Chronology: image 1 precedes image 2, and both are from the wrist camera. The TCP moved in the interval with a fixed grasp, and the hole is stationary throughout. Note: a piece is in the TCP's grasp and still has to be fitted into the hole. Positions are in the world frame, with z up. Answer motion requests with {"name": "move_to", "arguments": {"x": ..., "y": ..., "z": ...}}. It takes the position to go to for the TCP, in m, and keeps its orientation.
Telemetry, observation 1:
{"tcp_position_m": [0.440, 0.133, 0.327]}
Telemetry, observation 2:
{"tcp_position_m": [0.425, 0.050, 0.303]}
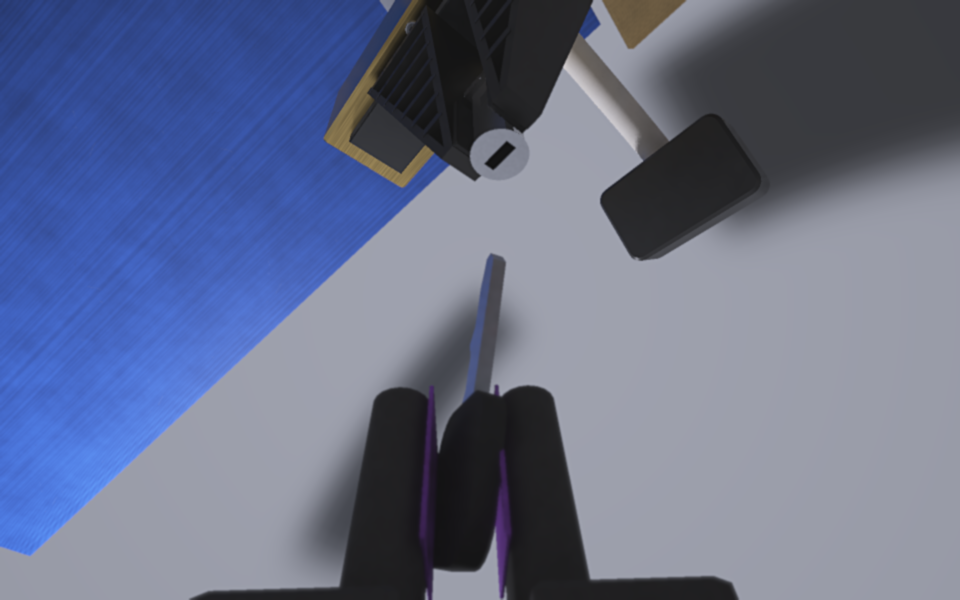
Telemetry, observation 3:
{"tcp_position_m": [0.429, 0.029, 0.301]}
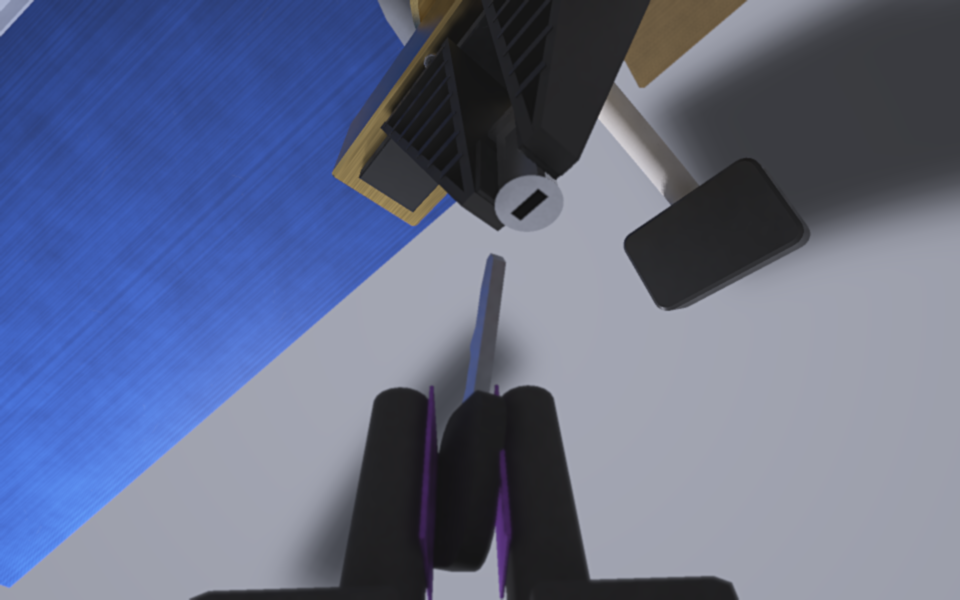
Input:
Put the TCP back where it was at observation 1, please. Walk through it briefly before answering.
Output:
Now at [0.429, 0.029, 0.301]
Move by [0.011, 0.104, 0.026]
x: 0.429 + 0.011 = 0.440
y: 0.029 + 0.104 = 0.133
z: 0.301 + 0.026 = 0.327
Answer: {"name": "move_to", "arguments": {"x": 0.440, "y": 0.133, "z": 0.327}}
